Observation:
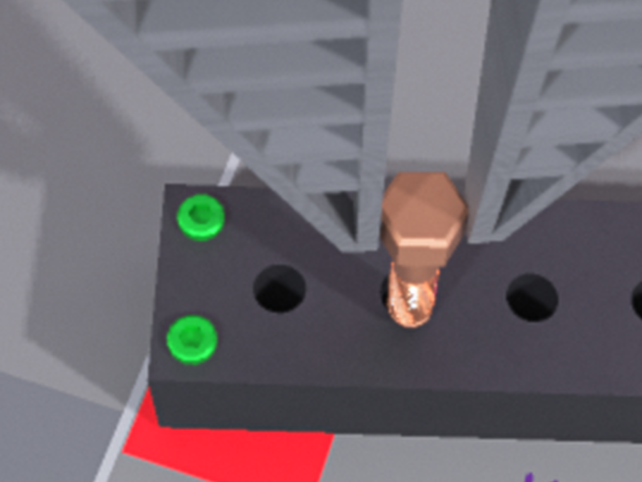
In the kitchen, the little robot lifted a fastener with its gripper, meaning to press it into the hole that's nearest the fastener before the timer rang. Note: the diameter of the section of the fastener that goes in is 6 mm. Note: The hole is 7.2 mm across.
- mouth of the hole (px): (406, 293)
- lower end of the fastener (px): (410, 306)
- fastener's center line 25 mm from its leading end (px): (420, 223)
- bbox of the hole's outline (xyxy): [380, 269, 432, 317]
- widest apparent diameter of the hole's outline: 53 px
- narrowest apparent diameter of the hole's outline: 48 px
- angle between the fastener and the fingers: 0 deg
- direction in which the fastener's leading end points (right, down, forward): [0.00, 0.45, 0.89]
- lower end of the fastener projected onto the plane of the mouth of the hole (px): (408, 314)

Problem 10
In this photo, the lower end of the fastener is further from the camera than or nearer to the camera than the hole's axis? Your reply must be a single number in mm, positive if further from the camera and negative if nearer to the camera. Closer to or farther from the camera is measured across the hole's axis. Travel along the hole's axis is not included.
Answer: -2.9

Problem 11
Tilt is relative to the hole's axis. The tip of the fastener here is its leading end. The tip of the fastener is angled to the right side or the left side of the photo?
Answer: It is angled to the right side.

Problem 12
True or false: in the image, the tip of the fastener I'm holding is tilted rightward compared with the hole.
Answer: True

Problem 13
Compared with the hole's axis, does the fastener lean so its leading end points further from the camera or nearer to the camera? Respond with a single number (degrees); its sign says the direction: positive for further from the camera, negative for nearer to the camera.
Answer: 1
